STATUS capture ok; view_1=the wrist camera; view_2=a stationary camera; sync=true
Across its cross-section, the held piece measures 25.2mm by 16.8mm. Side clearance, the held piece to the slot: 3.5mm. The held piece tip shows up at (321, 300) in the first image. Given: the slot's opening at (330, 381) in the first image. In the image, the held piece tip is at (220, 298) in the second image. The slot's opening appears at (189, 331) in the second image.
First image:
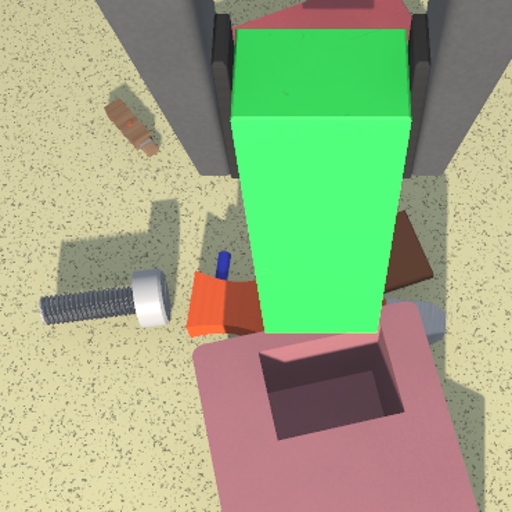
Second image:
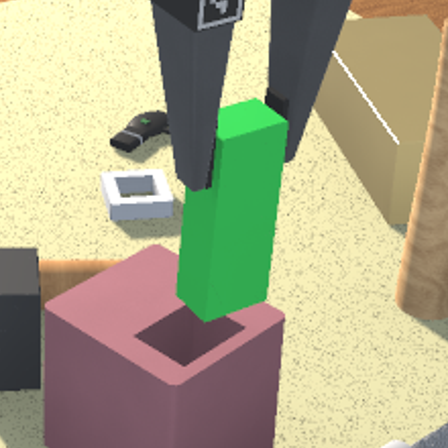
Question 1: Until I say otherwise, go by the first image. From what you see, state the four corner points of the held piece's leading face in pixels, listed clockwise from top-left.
(267, 268), (374, 268), (376, 333), (265, 333)

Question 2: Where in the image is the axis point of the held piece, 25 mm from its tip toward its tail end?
(321, 241)

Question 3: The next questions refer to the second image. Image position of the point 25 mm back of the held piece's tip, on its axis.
(227, 236)

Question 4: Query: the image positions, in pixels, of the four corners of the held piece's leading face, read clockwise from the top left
(175, 295), (236, 274), (266, 301), (204, 323)

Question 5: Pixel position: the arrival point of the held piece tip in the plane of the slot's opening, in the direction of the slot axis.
(217, 349)

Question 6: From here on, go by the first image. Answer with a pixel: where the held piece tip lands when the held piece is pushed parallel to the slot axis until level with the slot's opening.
(320, 334)

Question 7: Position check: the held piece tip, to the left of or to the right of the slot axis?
Left

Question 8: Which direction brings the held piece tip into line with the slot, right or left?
Right

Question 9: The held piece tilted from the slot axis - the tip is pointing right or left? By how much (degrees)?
0.2° right

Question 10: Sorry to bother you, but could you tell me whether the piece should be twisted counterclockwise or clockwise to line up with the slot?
Counterclockwise

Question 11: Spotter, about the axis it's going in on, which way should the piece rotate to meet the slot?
Counterclockwise

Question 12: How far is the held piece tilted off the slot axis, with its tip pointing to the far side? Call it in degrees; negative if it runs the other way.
-2.9

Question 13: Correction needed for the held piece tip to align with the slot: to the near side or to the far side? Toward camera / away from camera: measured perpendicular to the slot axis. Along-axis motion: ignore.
Near side

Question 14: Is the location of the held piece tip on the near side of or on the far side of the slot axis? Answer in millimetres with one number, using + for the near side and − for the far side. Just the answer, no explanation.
-13

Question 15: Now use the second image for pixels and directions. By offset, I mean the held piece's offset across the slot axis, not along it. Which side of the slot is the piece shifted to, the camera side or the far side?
The camera side, 9 mm.

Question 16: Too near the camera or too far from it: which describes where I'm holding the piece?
Too near the camera.

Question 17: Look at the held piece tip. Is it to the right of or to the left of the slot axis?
Right

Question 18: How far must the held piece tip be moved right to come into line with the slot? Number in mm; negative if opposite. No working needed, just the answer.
-10
